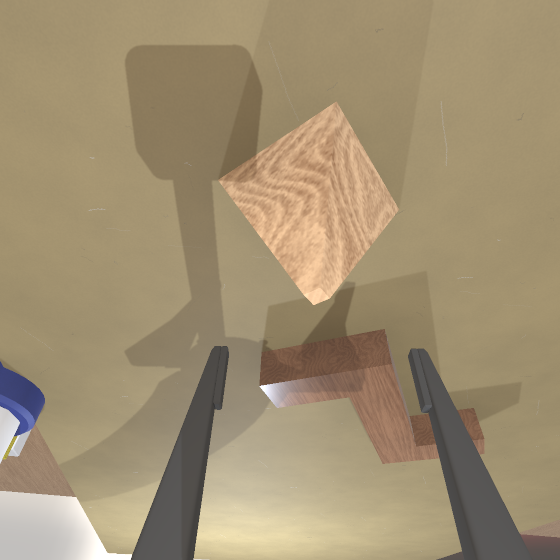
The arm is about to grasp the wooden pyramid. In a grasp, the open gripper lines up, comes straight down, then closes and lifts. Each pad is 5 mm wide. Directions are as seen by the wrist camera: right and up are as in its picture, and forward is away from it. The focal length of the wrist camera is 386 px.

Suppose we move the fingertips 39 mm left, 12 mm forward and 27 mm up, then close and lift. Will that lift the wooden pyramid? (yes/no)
no

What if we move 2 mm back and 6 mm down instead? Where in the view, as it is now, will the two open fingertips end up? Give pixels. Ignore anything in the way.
[228, 368] and [410, 371]

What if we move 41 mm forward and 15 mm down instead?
[240, 366] and [378, 367]
